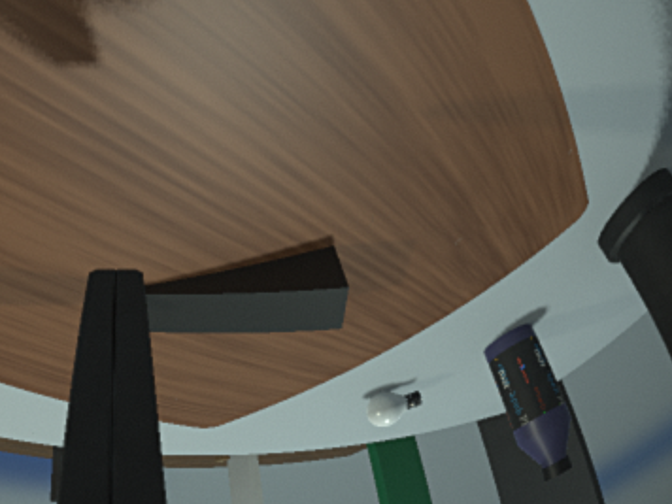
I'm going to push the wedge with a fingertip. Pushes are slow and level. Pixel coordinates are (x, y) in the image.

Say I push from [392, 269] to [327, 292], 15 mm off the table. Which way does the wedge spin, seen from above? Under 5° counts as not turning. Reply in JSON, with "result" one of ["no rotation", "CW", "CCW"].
{"result": "no rotation"}

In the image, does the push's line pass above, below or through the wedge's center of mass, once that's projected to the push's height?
Through it

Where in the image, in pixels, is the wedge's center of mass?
[263, 300]

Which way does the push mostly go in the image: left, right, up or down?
left
